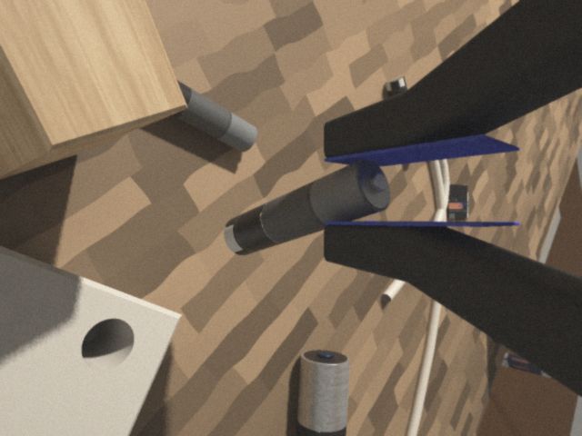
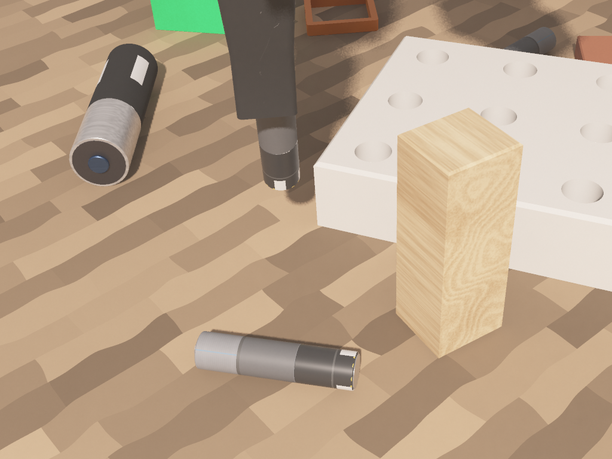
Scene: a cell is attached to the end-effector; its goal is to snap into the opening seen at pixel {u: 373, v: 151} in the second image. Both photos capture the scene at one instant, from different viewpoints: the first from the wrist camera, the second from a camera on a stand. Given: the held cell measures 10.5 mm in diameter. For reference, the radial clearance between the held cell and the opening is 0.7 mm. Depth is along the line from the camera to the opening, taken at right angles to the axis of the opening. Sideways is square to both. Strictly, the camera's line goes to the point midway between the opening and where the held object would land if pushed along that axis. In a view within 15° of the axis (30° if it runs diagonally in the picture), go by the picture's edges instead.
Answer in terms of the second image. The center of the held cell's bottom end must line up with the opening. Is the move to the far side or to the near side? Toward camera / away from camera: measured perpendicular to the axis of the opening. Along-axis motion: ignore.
far side

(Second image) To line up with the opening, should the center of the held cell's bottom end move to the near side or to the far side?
far side

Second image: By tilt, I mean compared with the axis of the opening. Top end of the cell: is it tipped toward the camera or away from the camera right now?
toward

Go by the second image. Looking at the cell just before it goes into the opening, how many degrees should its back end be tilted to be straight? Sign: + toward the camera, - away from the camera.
-15°
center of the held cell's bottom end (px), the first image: [239, 236]
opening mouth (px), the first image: [108, 344]
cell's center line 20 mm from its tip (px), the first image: [289, 217]
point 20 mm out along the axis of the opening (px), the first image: [144, 367]
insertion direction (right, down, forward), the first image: [-0.69, 0.00, 0.72]
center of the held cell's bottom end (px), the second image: [281, 176]
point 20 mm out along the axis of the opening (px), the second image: [372, 96]
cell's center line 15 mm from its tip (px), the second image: [278, 141]
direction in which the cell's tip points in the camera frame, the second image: [0.04, 0.59, 0.81]
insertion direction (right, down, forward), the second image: [0.06, 0.77, 0.63]
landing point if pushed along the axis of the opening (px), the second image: [284, 207]
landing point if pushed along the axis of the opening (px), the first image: [216, 235]
